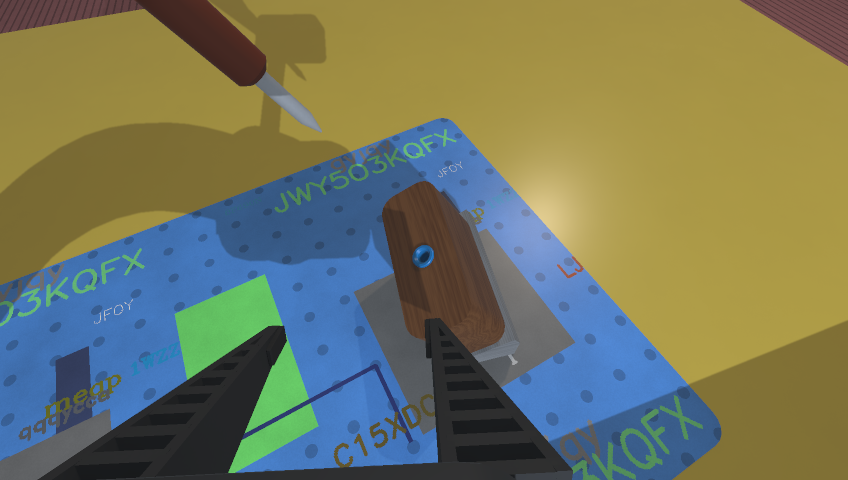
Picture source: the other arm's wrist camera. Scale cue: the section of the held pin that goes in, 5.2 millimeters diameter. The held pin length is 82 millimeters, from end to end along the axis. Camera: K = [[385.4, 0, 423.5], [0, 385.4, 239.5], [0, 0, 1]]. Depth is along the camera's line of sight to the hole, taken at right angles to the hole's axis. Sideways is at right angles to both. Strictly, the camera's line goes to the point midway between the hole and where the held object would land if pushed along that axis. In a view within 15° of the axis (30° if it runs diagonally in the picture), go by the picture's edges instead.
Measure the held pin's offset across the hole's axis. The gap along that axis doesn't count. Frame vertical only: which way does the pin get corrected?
Toward the bottom
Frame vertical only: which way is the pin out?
Toward the top
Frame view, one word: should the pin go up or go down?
down
